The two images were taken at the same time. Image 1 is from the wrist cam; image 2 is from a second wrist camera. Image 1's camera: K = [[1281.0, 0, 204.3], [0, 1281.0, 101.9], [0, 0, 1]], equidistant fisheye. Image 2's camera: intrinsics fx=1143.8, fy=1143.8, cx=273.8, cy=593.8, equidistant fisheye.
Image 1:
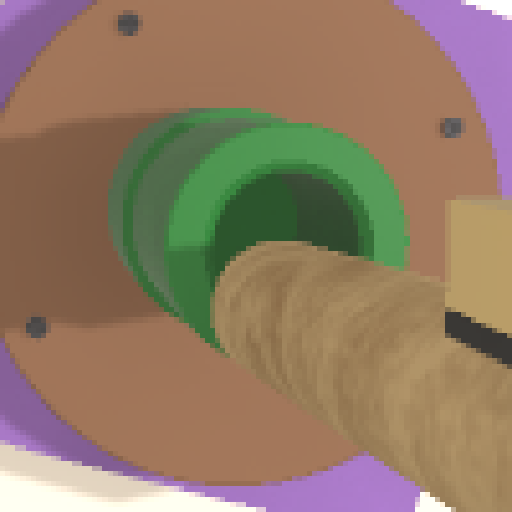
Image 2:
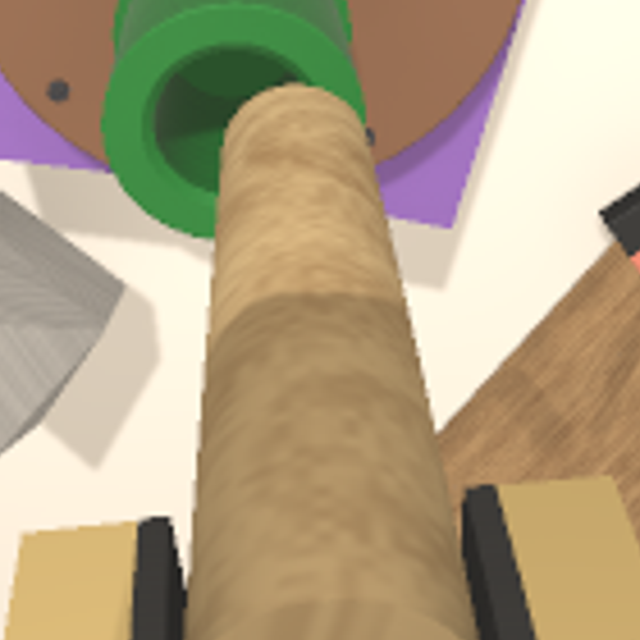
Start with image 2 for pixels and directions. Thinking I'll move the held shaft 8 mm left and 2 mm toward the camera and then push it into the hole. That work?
No. Swing the held shaft's back end 4° away from the camera, pivoting on its tip. Then make that move, and guide it straight in.
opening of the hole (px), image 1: (289, 248)
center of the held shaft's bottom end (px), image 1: (279, 308)
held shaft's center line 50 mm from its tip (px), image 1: (409, 368)
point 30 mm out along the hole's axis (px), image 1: (343, 274)
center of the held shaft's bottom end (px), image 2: (295, 153)
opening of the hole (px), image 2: (233, 128)
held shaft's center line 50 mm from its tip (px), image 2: (308, 322)
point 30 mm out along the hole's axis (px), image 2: (236, 222)
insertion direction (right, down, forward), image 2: [-0.04, -0.72, 0.70]
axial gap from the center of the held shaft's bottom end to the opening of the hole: 5 mm
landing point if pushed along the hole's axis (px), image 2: (293, 139)
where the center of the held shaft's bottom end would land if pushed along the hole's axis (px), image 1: (272, 303)
